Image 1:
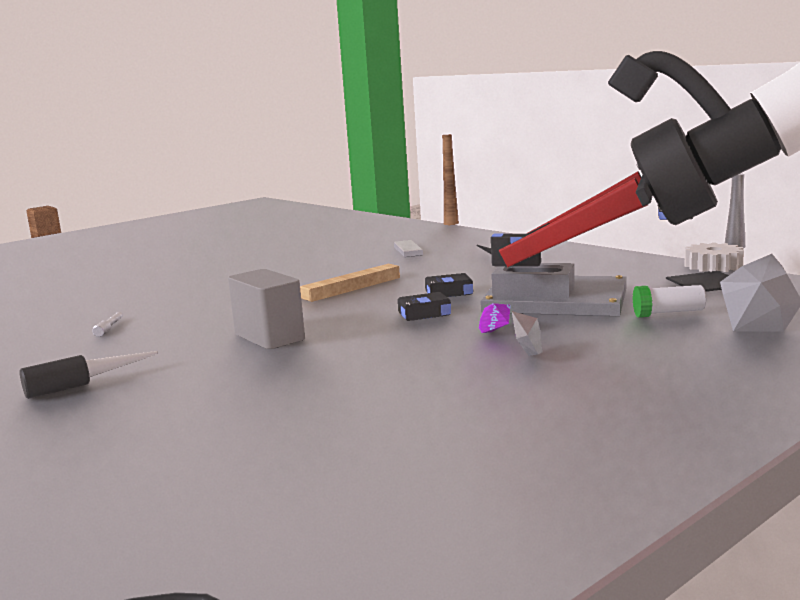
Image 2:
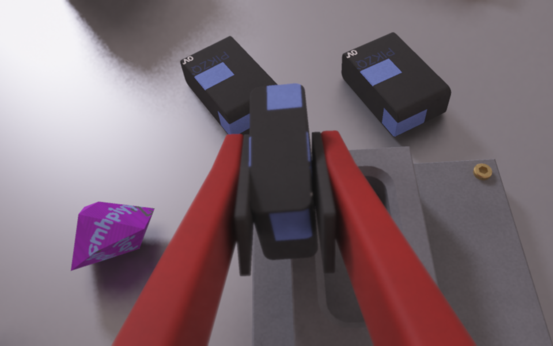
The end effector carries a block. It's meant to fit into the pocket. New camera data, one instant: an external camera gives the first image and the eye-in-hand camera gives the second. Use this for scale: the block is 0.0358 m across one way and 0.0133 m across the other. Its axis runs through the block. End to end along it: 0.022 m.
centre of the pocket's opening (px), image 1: x=533, y=268
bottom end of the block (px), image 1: x=516, y=264
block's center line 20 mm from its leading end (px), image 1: x=515, y=238
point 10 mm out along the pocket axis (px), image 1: x=533, y=255
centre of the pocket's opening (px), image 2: x=358, y=239
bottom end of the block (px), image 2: x=288, y=195
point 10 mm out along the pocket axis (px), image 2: x=361, y=219
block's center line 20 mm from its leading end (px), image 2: x=279, y=148
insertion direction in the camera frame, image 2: [0.07, 0.57, 0.82]
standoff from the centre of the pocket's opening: 8 mm
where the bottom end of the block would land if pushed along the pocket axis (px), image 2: x=289, y=210
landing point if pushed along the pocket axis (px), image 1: x=516, y=273

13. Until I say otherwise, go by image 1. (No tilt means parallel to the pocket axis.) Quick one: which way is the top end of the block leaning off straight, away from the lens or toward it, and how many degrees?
Toward the lens, 3°

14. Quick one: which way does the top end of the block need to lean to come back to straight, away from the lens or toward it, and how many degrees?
Away from the lens, 3°

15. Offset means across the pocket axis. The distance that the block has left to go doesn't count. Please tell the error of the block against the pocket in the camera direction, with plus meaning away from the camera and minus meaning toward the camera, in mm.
-15 mm

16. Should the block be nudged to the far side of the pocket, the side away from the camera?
Yes

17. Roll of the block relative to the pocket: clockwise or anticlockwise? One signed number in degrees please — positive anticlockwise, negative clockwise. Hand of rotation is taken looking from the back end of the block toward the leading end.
0
